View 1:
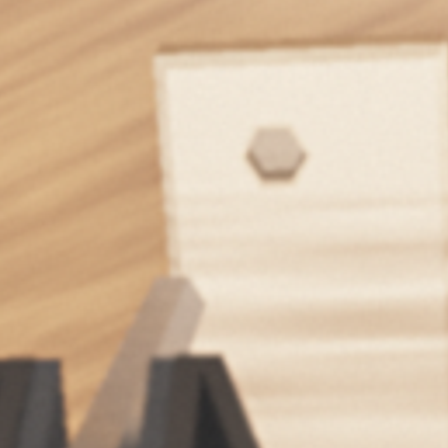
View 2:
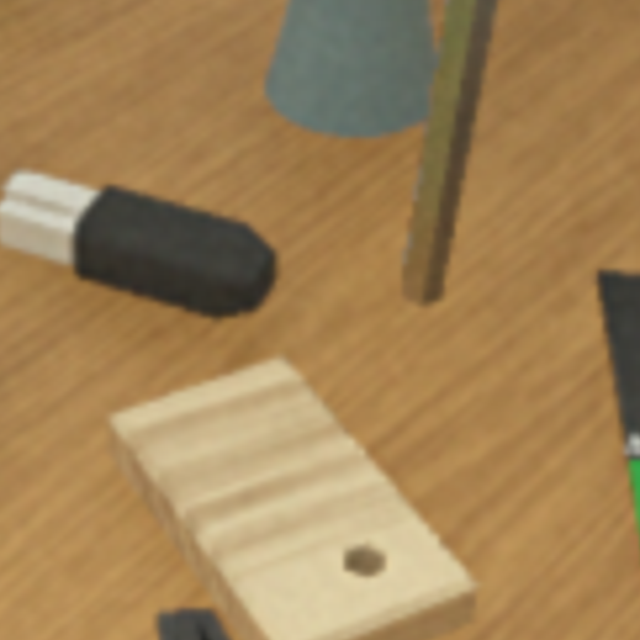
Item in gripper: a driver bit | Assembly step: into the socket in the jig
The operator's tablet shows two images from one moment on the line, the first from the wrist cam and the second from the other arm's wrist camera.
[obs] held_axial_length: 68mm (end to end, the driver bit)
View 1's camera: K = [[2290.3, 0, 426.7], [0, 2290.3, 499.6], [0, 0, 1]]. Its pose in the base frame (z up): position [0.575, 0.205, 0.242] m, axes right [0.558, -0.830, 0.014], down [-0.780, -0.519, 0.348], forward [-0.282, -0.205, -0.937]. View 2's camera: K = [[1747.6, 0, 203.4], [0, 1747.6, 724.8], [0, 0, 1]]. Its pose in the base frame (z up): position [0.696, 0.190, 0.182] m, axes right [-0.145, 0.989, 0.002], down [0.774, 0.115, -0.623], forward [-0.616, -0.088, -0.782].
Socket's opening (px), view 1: (274, 156)
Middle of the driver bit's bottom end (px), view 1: (174, 303)
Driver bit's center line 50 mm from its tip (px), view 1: (119, 430)
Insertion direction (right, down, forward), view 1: [-0.01, -0.35, 0.94]
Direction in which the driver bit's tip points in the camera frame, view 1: [-0.03, -0.25, 0.97]
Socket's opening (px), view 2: (365, 559)
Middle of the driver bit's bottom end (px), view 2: (420, 292)
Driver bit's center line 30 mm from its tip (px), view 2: (457, 83)
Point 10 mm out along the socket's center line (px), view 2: (371, 506)
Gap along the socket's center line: 39 mm
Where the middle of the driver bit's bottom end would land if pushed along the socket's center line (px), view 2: (392, 521)
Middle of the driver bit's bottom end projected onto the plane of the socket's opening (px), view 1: (208, 202)

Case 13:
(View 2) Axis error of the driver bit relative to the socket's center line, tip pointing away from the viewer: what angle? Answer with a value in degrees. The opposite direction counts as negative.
+5

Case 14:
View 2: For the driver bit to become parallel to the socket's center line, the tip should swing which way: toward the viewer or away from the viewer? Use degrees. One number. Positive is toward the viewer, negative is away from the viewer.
+5

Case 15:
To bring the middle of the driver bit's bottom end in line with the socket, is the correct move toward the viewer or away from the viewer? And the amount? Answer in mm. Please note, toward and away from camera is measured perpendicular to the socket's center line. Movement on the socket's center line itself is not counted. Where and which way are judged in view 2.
Toward, 8 mm

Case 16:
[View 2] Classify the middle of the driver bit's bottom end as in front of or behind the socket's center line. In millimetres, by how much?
Behind, 8 mm

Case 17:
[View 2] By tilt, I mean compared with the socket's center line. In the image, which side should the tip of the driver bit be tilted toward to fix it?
Right

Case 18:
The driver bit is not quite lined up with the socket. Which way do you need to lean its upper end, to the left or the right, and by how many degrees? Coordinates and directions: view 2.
To the left, 2°

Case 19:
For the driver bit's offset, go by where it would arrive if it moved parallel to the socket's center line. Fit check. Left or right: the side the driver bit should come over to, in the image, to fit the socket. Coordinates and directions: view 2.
Left

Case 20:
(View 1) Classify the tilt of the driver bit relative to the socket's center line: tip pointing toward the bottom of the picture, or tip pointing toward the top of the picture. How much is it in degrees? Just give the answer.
Down, 6 degrees

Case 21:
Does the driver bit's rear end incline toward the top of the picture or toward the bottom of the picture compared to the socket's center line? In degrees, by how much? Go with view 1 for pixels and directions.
Up, 6 degrees
